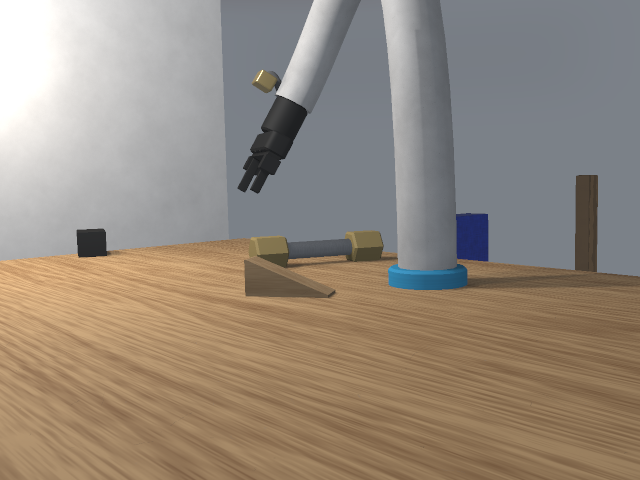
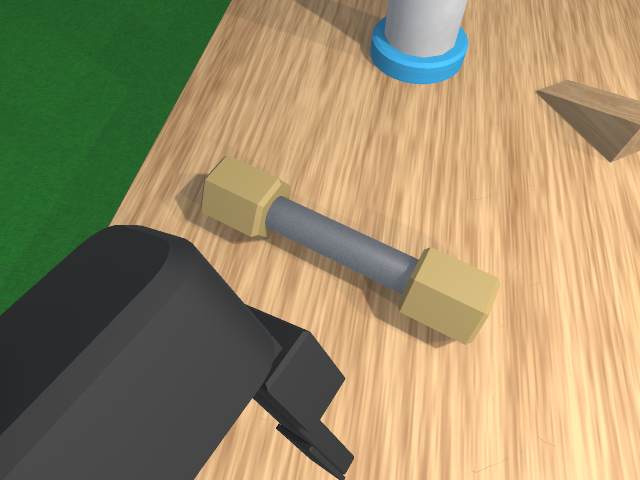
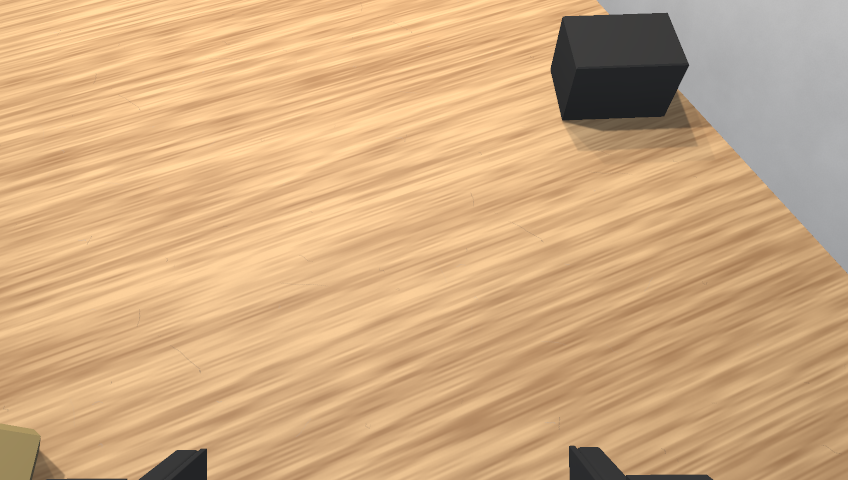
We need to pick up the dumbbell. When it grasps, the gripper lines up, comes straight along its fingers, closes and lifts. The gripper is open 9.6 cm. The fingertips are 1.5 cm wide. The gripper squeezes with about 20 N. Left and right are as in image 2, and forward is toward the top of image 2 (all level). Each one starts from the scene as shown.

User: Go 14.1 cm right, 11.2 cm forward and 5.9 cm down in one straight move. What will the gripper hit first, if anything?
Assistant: Nothing

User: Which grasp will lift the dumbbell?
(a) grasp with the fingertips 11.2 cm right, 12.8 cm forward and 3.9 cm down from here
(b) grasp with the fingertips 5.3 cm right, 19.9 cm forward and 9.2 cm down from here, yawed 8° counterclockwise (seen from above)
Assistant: (b)

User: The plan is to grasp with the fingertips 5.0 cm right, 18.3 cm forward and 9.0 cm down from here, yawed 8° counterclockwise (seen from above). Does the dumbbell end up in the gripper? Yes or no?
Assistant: Yes

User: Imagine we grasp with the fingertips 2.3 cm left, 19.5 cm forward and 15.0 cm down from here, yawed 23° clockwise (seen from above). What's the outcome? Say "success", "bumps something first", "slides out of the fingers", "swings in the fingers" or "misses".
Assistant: bumps something first

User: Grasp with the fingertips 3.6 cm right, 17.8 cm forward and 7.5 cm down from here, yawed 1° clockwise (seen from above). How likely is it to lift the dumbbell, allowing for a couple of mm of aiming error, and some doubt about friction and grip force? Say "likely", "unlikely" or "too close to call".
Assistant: too close to call

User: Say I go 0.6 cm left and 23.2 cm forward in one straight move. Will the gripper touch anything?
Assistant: No

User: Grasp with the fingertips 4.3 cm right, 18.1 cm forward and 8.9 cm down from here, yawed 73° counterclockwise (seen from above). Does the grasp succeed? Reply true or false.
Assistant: false

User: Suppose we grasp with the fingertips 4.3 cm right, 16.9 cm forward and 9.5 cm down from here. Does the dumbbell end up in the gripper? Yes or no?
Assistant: Yes

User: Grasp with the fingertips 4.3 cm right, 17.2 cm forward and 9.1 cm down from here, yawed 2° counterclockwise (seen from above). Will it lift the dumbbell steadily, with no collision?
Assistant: Yes
